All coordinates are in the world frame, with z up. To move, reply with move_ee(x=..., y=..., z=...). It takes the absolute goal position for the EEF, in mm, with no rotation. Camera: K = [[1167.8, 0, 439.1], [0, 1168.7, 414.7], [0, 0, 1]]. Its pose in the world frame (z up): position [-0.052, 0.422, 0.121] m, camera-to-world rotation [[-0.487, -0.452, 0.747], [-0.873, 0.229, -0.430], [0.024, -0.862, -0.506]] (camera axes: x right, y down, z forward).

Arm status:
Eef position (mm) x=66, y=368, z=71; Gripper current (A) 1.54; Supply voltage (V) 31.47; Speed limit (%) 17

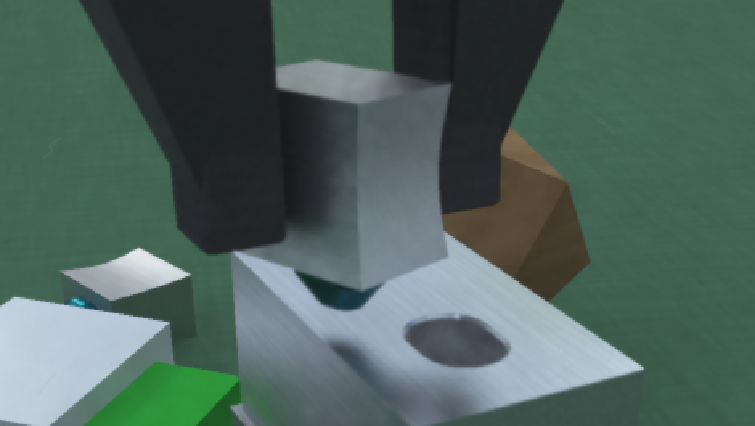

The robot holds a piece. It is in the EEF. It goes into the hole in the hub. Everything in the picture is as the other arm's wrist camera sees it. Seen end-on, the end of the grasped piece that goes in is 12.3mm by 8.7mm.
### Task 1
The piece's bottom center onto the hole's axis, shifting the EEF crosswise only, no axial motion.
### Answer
move_ee(x=57, y=357, z=71)
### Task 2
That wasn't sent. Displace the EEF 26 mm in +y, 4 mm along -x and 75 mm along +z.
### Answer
move_ee(x=62, y=394, z=146)
